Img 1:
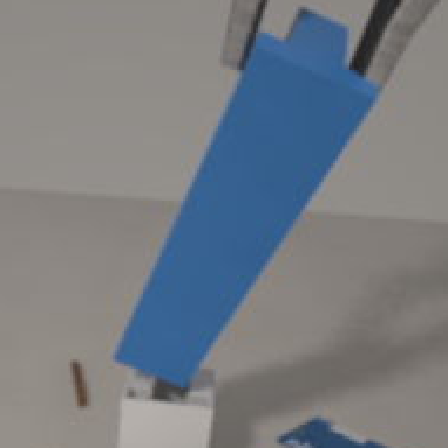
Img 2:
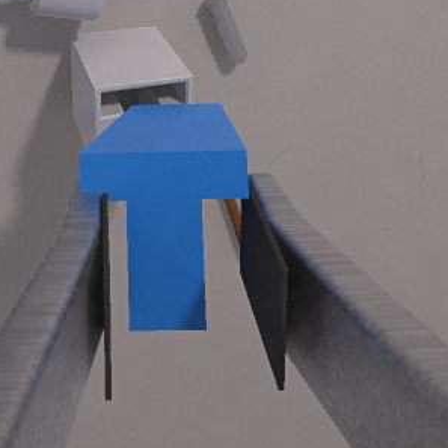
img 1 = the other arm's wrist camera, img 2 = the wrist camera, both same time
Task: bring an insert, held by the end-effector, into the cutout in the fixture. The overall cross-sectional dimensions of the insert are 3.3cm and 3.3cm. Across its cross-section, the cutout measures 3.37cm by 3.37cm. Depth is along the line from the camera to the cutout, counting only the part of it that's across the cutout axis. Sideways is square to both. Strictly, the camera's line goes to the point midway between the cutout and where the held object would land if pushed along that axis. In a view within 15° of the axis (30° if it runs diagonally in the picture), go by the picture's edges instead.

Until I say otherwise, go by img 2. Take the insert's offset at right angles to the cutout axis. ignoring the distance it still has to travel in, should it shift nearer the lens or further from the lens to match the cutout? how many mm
nearer the lens, 4.5 mm
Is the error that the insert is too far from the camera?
Yes
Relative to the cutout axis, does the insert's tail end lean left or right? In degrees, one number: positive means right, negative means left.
-5
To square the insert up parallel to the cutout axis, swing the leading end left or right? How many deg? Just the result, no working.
left, 5°
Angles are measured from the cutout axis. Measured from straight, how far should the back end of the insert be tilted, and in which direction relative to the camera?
29°, away from the camera
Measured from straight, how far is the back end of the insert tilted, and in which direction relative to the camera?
29°, toward the camera
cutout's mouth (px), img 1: (171, 383)
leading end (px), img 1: (156, 346)
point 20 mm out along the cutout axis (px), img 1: (175, 342)
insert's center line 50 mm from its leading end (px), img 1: (200, 266)
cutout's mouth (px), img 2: (144, 127)
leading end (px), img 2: (177, 149)
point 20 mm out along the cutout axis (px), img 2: (159, 154)
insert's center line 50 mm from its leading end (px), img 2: (174, 171)
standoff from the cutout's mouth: 16.7 mm
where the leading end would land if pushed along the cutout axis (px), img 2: (164, 127)
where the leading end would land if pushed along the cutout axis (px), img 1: (153, 379)
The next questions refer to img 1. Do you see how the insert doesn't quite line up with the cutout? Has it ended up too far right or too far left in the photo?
It's ended up too far left.
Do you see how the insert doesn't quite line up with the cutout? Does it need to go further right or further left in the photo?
It needs to go further right.
